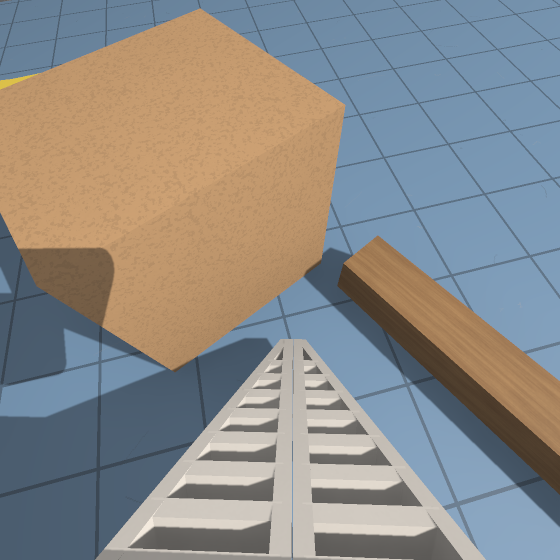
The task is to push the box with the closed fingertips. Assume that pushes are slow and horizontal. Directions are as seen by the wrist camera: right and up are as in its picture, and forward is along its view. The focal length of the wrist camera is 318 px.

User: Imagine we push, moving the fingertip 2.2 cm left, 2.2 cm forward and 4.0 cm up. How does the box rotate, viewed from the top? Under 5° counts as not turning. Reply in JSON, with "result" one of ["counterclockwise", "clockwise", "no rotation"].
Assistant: {"result": "counterclockwise"}

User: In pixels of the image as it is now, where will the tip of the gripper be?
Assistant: (245, 256)

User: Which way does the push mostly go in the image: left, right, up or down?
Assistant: up

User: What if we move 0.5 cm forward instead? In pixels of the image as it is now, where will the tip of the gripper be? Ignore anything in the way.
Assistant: (292, 349)

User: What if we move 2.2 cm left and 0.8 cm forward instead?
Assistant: (240, 347)

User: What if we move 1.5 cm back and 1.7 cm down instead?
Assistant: (294, 410)
